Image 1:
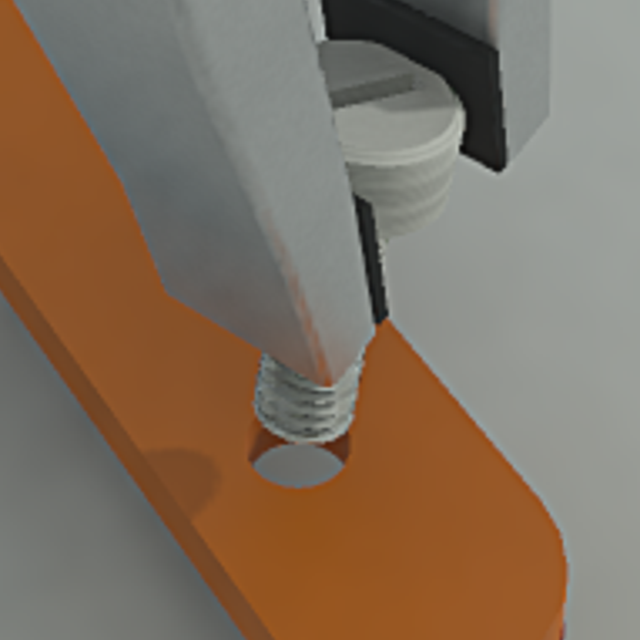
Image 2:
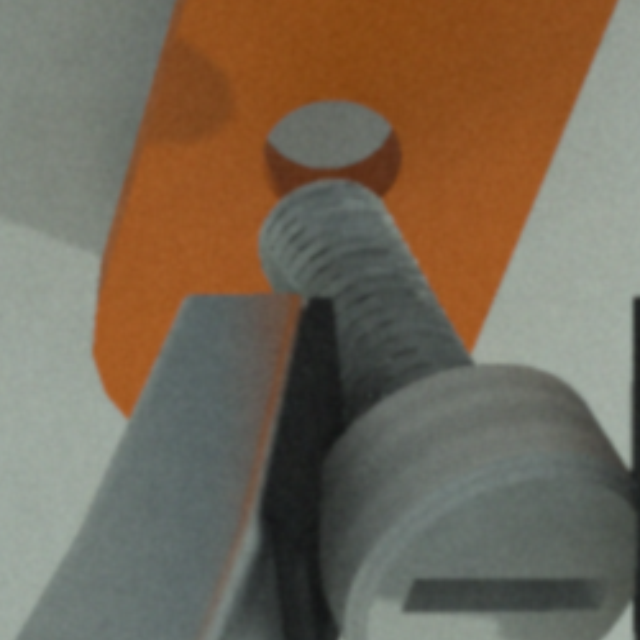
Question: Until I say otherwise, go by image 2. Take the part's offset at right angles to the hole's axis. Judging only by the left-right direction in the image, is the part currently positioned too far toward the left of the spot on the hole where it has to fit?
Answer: Yes
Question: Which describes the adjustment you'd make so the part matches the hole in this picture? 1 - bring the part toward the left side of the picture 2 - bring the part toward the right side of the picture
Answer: 2
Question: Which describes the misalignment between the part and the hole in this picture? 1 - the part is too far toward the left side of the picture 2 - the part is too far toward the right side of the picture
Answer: 1
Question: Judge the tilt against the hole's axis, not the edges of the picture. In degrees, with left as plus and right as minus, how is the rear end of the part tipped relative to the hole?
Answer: -14°
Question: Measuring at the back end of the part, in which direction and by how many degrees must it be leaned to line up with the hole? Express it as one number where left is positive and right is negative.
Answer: +14°
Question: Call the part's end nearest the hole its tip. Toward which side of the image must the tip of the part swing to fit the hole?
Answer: Right
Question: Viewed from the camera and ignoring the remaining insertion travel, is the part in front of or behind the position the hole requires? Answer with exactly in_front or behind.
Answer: behind
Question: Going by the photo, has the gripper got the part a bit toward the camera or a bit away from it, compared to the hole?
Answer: A bit away from the camera, 1.5 mm.
